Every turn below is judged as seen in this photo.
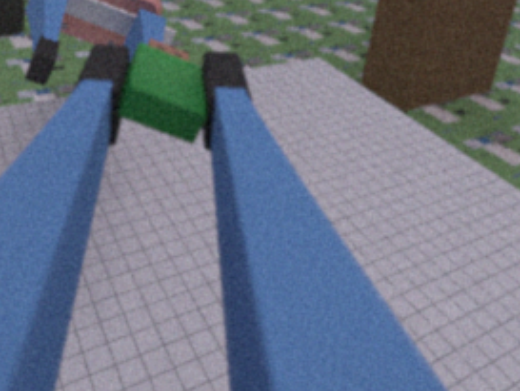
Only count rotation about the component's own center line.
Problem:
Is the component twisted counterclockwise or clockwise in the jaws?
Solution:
Clockwise

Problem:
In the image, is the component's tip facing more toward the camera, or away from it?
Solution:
Away

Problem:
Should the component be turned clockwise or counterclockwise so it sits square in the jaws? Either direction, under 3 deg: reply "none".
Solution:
Counterclockwise
